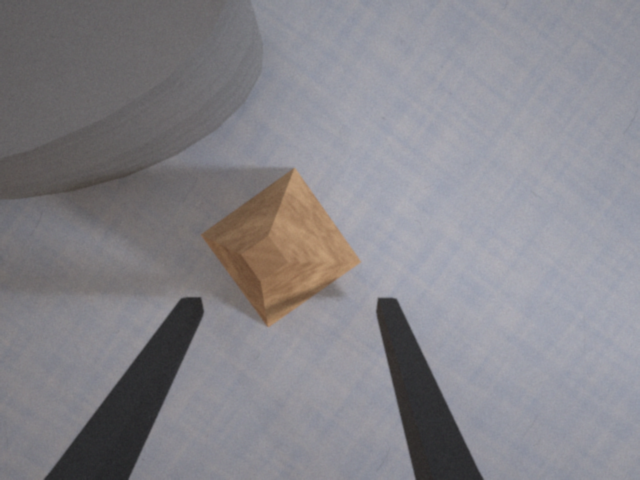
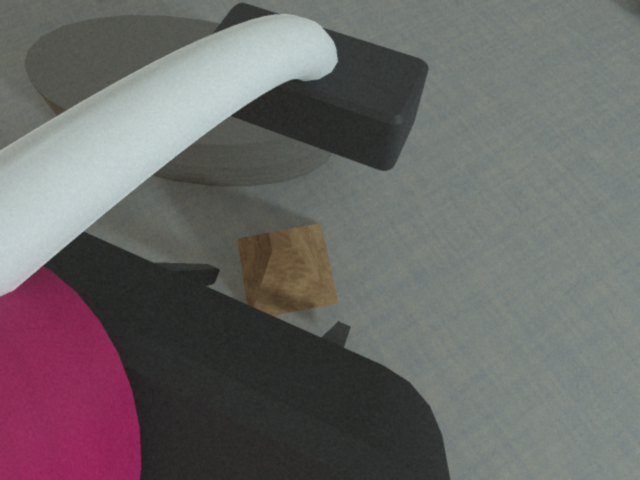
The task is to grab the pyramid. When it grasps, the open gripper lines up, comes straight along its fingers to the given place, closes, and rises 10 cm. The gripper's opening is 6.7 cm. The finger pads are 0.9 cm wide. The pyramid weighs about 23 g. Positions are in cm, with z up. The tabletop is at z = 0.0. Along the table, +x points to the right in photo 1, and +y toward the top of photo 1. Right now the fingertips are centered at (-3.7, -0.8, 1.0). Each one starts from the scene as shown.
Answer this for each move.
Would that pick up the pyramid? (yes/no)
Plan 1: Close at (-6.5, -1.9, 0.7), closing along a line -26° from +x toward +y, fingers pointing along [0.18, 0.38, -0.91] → no
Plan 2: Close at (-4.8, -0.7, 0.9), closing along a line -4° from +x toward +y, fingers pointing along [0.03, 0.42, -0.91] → no
